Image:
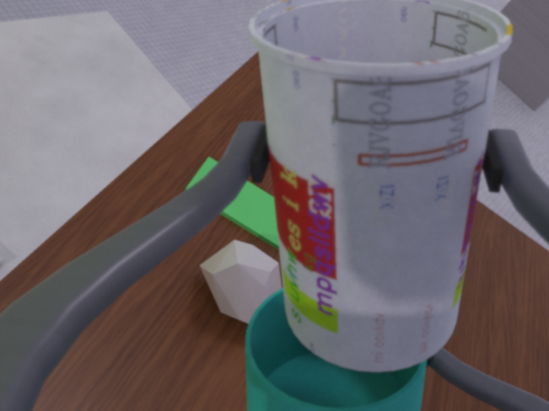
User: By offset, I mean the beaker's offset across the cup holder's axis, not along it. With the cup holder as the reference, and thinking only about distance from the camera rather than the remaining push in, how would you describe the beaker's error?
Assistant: Closer to the camera than the target
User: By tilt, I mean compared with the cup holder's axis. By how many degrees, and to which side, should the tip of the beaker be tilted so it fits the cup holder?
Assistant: 2.1° to the left
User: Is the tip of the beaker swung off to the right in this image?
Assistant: Yes.
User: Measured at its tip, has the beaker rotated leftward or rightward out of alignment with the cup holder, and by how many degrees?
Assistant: Rightward, 2.1°
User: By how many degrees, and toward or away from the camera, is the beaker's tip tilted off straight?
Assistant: 3.8 degrees, away from the camera.
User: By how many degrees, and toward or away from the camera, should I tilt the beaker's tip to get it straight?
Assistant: 3.8 degrees, toward the camera.
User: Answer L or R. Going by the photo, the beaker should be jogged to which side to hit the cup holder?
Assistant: L
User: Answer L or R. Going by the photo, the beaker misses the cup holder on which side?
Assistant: R
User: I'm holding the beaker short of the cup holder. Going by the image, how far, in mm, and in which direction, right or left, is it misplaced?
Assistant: 9 mm, right
